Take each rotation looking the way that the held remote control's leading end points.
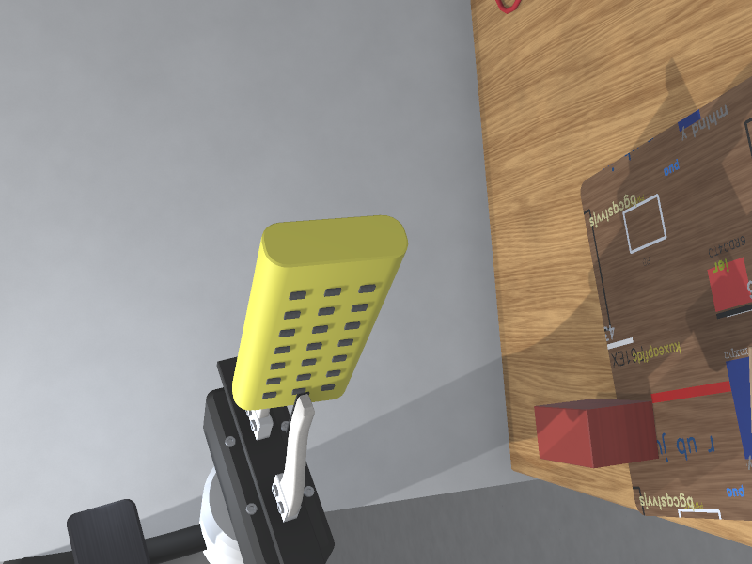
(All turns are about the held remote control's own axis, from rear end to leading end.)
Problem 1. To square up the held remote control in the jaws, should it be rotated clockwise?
Yes

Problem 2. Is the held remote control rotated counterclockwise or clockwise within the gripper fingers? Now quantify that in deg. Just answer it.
7° counterclockwise
